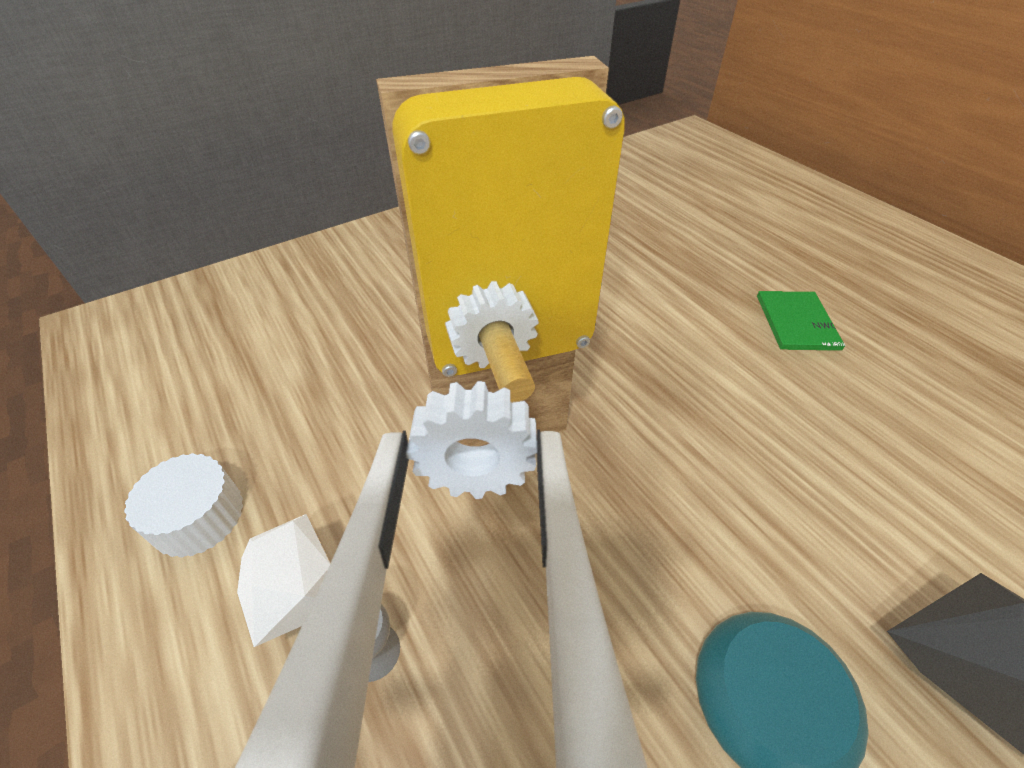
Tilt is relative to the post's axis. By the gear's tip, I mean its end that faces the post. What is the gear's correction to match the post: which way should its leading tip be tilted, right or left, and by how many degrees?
Left, 14 degrees
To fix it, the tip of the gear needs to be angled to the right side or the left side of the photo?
It needs to be angled to the left side.
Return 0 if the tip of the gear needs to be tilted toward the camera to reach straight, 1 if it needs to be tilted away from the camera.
0
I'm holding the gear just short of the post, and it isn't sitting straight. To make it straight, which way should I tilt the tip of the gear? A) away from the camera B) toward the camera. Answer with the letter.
B
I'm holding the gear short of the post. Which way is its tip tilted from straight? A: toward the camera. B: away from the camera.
B
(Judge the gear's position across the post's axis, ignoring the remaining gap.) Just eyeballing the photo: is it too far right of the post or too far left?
It's too far left.
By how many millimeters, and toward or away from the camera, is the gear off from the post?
24 mm toward the camera.
